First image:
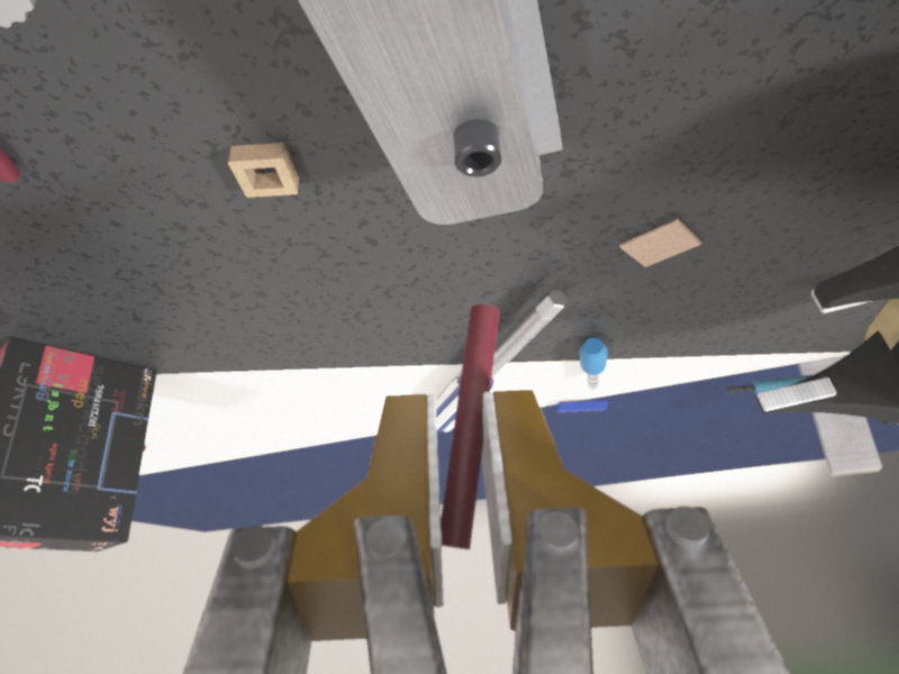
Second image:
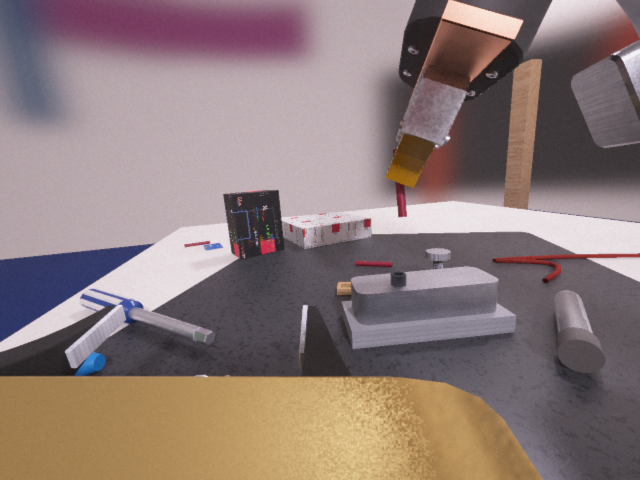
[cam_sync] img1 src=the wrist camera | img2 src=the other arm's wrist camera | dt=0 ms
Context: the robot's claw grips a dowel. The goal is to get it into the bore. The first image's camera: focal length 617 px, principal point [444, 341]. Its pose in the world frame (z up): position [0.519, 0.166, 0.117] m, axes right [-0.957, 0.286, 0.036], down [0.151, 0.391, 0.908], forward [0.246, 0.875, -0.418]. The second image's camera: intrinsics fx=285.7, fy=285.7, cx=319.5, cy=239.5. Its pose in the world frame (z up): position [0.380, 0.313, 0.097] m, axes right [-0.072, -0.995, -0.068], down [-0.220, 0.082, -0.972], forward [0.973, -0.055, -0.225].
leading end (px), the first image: [485, 310]
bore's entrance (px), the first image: [478, 162]
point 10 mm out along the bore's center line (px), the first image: [481, 204]
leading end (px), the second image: [402, 217]
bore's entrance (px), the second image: [398, 273]
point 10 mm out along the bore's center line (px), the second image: [398, 257]
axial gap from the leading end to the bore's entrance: 33.6 mm
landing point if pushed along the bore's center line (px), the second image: [402, 273]
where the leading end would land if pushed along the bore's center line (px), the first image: [473, 153]
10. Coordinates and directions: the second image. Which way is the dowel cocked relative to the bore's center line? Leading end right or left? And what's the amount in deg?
5 deg right
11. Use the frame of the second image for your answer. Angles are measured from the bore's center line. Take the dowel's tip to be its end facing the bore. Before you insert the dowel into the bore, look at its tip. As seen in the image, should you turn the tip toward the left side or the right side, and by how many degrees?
The left side, 5 degrees
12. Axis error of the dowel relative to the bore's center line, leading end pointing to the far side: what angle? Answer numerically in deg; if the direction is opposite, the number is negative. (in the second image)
-10
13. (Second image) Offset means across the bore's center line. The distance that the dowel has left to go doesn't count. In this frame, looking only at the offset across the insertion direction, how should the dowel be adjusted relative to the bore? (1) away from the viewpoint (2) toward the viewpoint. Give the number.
2
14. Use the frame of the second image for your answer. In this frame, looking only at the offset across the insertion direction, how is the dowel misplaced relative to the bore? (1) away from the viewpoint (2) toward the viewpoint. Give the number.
1
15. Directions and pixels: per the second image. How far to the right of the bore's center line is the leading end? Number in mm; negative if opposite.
2.6
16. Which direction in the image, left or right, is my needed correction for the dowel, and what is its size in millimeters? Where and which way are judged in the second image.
Left, 2.6 mm
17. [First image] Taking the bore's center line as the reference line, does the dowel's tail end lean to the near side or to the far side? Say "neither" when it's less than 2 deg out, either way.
far side
